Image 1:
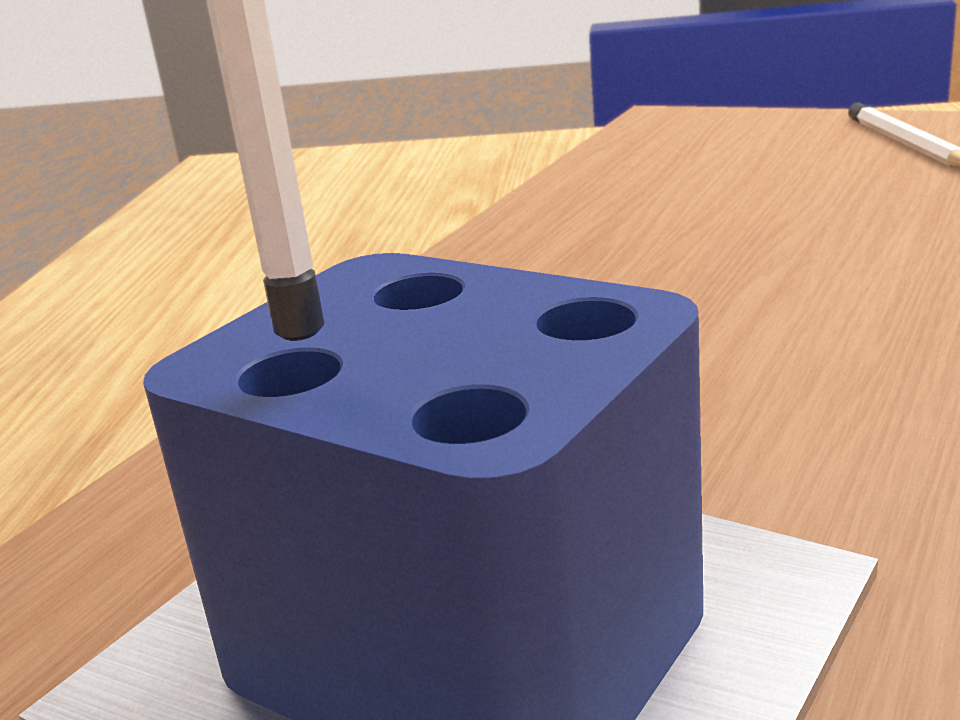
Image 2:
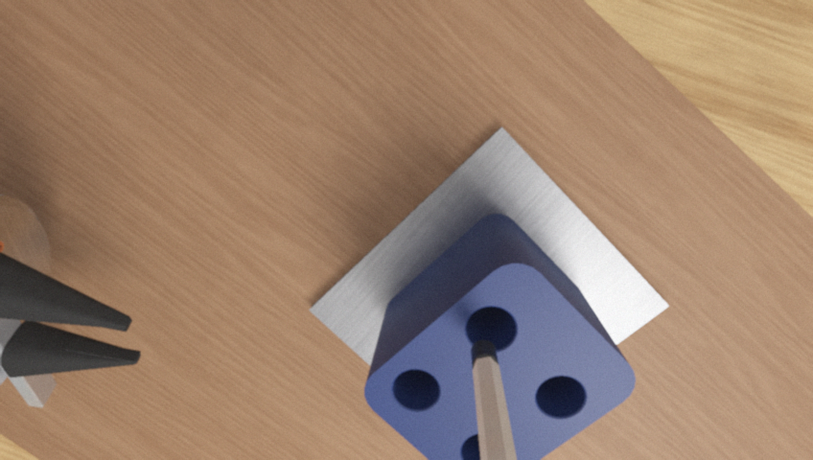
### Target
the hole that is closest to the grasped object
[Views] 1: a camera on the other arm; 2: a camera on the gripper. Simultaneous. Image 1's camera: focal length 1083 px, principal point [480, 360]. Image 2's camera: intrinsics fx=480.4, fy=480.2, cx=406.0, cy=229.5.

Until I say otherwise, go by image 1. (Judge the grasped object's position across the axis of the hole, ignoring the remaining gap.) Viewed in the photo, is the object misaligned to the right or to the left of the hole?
Right

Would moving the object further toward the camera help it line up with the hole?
No

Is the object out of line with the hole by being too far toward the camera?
Yes

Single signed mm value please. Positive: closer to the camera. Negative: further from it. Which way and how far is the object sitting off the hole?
2.8
